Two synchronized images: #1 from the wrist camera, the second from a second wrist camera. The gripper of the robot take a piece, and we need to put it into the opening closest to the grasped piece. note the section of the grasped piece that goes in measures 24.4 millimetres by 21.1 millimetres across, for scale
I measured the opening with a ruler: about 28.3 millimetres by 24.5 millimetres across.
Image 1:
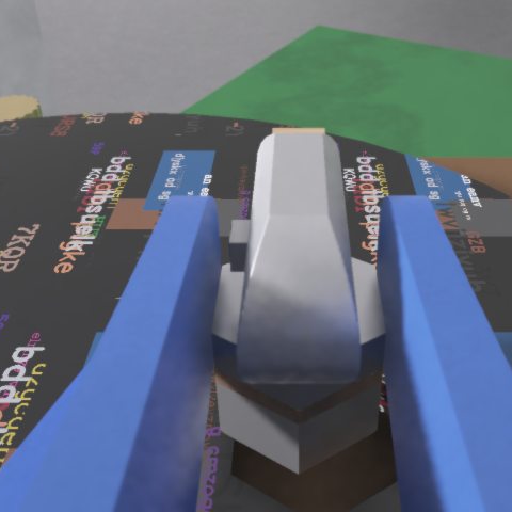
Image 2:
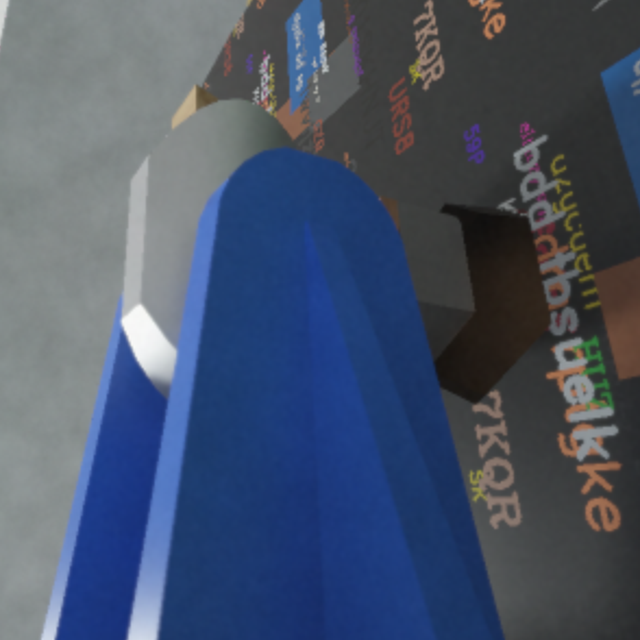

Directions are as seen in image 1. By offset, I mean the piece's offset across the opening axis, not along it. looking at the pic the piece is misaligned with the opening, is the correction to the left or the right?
to the right

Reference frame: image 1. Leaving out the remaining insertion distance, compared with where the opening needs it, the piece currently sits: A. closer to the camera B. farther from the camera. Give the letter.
B

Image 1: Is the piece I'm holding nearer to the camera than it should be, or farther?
It's farther than it should be.

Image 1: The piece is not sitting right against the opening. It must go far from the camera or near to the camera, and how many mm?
Near to the camera, by 0.7 mm.
